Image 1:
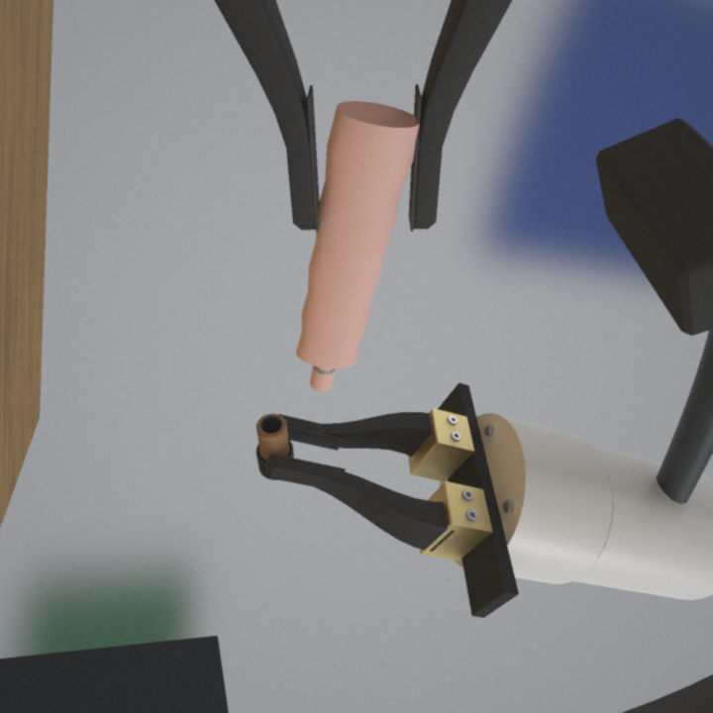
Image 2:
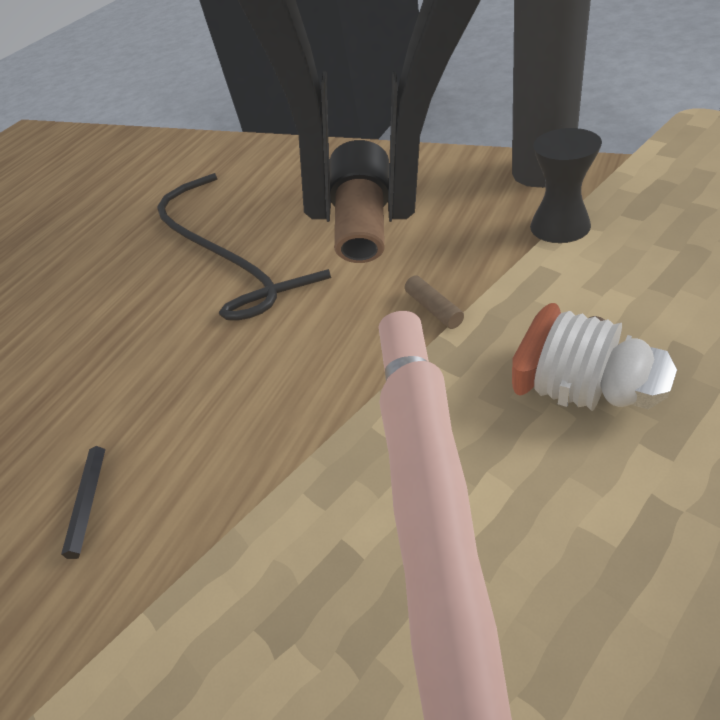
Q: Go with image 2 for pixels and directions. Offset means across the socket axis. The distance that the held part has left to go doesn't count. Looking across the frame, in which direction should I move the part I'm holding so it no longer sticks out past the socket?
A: To the left.
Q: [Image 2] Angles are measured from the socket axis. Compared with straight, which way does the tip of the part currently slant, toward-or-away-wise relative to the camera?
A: Away from the camera
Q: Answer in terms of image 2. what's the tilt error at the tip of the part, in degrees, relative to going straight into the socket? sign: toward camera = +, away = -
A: -9°
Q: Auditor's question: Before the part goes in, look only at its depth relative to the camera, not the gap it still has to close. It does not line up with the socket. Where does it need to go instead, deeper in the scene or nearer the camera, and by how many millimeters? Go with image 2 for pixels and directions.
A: Deeper in the scene, 17.1 mm
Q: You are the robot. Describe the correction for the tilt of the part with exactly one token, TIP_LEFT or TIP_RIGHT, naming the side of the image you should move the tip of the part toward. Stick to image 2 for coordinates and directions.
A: TIP_RIGHT
